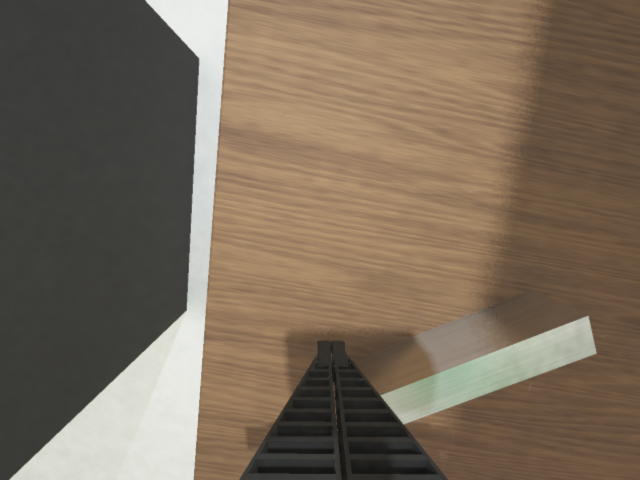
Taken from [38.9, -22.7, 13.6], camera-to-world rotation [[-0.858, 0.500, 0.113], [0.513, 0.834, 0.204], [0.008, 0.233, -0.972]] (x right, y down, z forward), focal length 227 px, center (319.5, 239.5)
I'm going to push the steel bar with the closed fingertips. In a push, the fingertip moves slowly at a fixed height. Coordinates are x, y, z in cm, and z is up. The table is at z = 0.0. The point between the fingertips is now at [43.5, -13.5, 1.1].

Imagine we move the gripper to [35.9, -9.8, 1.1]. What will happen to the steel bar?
It slides along with almost no turn.
